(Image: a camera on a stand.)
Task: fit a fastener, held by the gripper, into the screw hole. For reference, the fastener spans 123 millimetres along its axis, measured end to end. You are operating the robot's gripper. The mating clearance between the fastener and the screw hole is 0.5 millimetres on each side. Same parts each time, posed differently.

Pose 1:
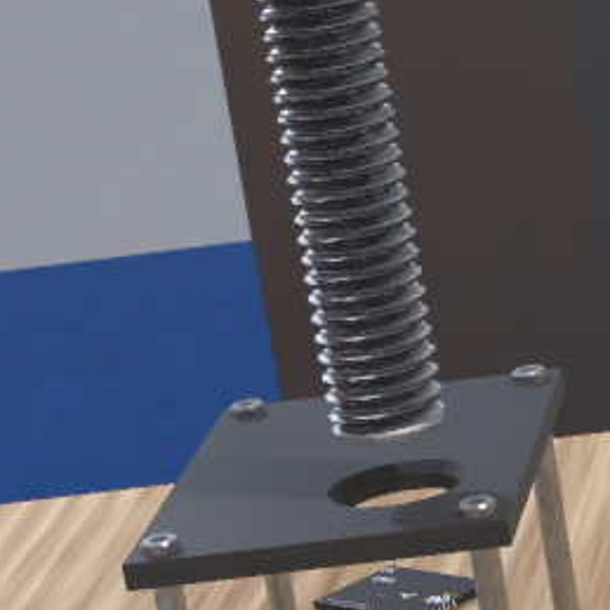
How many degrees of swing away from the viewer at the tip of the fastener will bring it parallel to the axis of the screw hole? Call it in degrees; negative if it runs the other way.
0
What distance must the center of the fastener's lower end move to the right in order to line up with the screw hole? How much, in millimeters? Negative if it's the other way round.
0
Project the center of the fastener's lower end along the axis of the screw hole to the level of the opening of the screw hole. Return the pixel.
(399, 482)
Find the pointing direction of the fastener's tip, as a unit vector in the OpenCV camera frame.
[0.13, 0.96, 0.24]
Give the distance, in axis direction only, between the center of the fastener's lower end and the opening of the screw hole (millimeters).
10 mm

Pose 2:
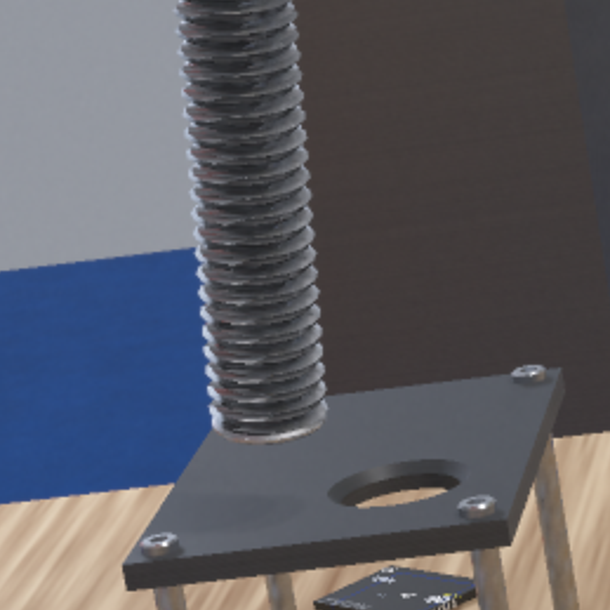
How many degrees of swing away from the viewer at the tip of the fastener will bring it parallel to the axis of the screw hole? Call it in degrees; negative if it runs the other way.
-8
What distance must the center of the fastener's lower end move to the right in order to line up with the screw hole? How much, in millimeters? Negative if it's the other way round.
20
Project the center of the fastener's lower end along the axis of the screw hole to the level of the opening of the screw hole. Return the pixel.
(286, 515)
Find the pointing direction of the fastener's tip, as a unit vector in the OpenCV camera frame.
[0.02, 0.93, 0.36]
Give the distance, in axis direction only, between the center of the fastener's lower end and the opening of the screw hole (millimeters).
17 mm

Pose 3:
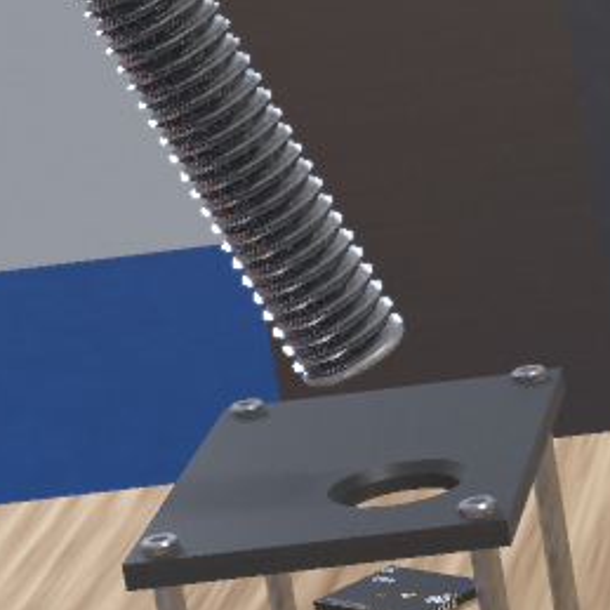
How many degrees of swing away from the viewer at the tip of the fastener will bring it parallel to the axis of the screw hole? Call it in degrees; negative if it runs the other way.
-5
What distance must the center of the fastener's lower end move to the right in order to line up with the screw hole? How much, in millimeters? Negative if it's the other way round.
4
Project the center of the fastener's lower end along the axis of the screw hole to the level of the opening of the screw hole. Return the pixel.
(379, 491)
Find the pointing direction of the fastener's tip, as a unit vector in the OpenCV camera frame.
[0.44, 0.83, 0.34]
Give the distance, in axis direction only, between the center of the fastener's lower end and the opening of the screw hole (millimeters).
24 mm

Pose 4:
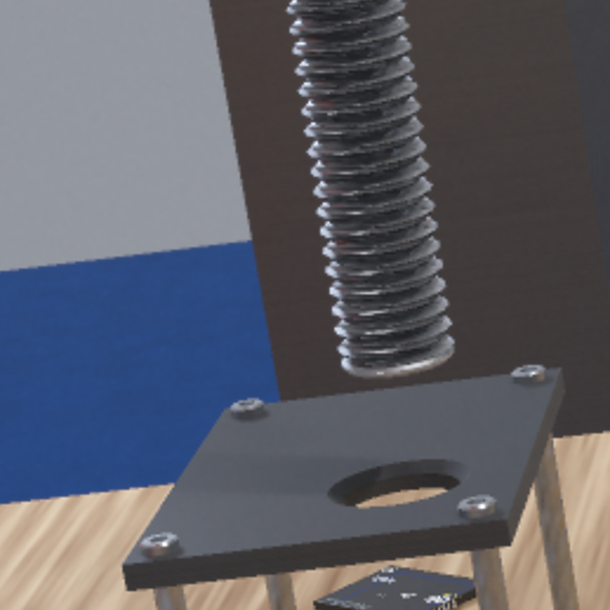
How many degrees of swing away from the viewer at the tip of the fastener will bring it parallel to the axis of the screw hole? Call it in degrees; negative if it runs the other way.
-2
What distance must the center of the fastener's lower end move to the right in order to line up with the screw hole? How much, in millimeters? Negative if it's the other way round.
-3
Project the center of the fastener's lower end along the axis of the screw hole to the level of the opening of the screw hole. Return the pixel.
(418, 480)
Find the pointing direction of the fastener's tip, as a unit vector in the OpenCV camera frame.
[0.11, 0.96, 0.27]
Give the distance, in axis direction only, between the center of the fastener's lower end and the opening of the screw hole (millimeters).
22 mm
